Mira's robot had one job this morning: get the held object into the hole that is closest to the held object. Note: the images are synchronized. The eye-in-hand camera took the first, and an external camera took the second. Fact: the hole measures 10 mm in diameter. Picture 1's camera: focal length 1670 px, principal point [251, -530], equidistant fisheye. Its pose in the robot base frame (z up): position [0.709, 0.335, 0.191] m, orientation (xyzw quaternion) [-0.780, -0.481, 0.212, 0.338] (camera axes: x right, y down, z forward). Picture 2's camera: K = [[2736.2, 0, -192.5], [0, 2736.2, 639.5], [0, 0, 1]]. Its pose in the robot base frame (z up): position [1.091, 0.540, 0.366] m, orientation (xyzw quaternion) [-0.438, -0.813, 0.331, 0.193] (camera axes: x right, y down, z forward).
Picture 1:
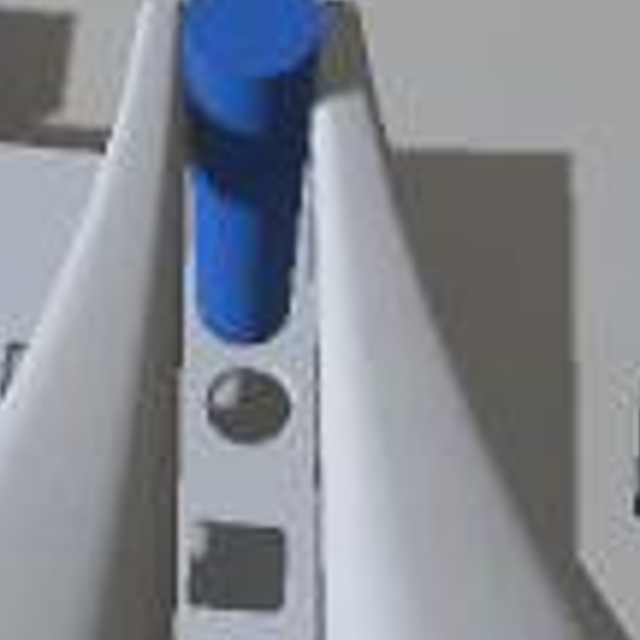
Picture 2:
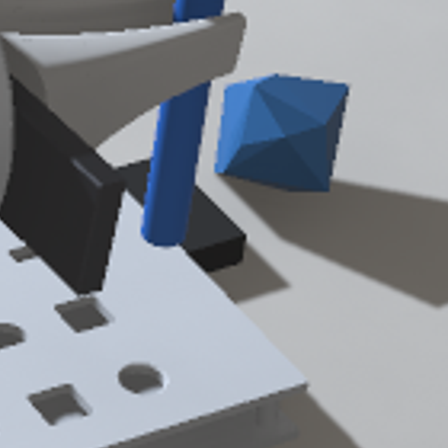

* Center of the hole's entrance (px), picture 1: [251, 403]
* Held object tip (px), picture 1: [243, 304]
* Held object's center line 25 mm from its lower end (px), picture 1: [246, 216]
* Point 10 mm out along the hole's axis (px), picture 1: [251, 382]
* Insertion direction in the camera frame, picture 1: [0.01, 0.73, 0.68]
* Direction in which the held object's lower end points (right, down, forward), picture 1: [-0.01, 0.73, 0.68]
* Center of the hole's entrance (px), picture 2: [142, 378]
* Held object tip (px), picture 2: [163, 233]
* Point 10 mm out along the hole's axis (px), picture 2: [147, 342]
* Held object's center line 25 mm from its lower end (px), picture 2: [179, 133]
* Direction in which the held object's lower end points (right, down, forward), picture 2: [-0.03, 0.70, 0.72]
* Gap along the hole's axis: 38.3 mm
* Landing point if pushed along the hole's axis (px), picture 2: [142, 376]
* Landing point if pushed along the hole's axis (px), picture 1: [246, 400]
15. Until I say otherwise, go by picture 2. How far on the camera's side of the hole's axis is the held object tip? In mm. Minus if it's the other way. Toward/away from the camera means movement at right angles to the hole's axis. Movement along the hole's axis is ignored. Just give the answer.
-0.7
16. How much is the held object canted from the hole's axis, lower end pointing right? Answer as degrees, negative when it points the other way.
-1
